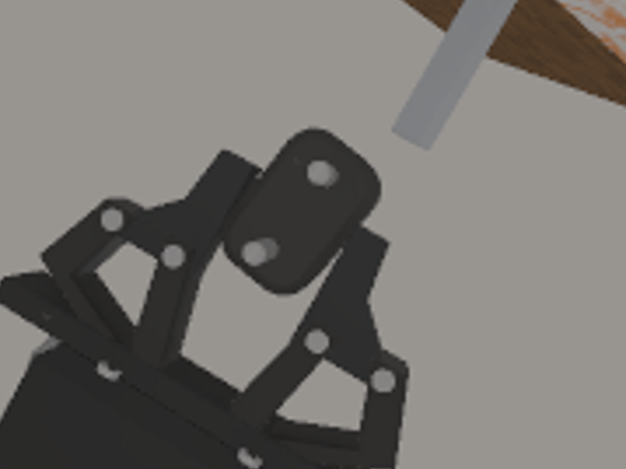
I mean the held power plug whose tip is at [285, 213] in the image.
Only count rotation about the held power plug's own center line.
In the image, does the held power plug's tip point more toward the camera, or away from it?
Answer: toward
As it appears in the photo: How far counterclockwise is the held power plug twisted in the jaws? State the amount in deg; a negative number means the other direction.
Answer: -9
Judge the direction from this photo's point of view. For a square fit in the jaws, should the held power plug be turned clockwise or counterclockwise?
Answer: counterclockwise
